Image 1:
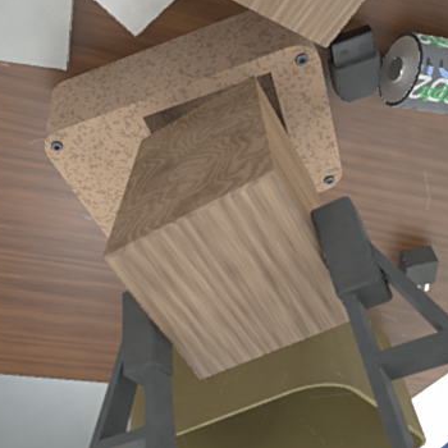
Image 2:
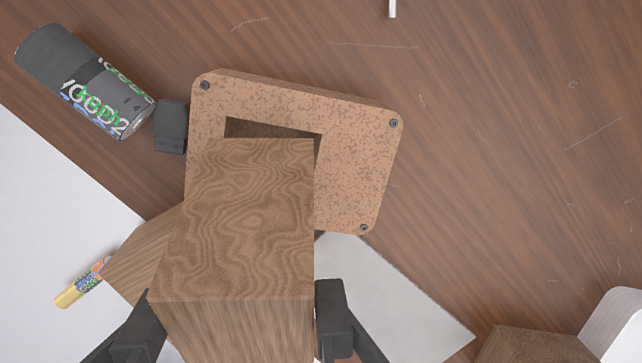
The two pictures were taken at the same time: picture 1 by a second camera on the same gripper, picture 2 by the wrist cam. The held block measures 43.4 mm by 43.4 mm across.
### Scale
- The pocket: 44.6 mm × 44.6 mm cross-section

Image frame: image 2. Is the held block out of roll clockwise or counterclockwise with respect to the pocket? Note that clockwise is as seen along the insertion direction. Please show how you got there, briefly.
Across its tip, its midline runs from x=220, y=176 to x=311, y=176
Matched to the pocket, that would run from x=219, y=169 to x=310, y=183
So it's rolled about 12° counterclockwise
Answer: counterclockwise
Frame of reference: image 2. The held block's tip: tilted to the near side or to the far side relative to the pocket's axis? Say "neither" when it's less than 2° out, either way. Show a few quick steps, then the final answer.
If it were straight, the held block would be seen about 22° from end-on
It's seen about 41° from end-on
Its back end leans 41 - 22 = 19° to the far side, so its tip points to the near side
Answer: near side
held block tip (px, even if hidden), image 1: x=227, y=160
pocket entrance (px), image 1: x=224, y=143
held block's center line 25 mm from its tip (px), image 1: x=229, y=192
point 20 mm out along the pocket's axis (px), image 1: x=231, y=181
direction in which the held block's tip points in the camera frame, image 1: [0.08, -0.49, 0.87]
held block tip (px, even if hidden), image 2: x=266, y=176
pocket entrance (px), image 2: x=268, y=169
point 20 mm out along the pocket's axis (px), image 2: x=264, y=185
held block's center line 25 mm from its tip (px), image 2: x=260, y=216
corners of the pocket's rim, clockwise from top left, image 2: x=226, y=115, x=322, y=134, x=304, y=216, x=216, y=203
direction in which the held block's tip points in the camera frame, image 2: [-0.03, -0.66, 0.75]
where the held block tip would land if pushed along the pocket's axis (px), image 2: x=267, y=169
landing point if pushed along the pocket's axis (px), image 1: x=224, y=143
